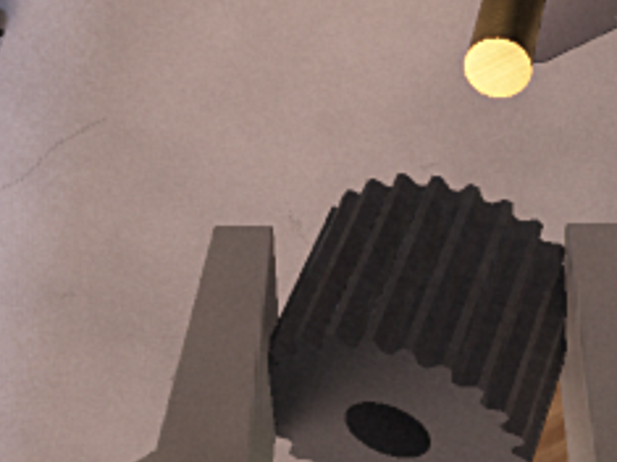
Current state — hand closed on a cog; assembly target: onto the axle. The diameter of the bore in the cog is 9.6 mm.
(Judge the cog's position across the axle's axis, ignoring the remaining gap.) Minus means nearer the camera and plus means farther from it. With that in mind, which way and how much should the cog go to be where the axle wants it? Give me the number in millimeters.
-1 mm

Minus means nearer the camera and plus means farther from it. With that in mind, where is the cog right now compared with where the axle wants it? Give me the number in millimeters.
+1 mm

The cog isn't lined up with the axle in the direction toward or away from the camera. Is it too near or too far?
Too far

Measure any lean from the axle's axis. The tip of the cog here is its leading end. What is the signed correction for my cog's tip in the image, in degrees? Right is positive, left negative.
-7°

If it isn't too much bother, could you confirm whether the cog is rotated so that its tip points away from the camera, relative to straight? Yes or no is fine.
No
